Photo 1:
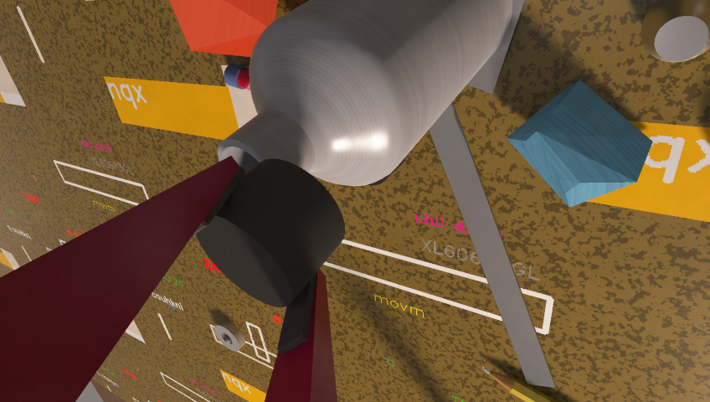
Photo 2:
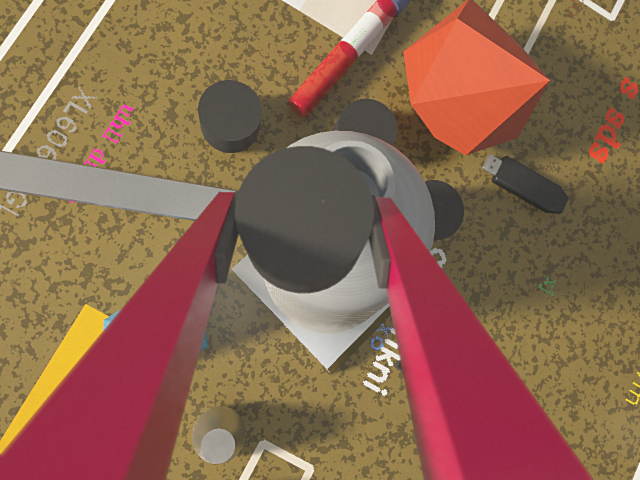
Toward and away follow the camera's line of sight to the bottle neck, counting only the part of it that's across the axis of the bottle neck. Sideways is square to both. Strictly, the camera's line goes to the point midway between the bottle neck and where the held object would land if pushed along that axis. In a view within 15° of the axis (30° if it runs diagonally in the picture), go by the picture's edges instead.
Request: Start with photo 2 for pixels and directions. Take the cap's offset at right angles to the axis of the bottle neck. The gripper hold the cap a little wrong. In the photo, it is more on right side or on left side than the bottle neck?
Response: Left side
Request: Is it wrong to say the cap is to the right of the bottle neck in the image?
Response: Yes
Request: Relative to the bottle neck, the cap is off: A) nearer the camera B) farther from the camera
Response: A
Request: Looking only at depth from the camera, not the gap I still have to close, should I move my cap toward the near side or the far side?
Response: Toward the far side.
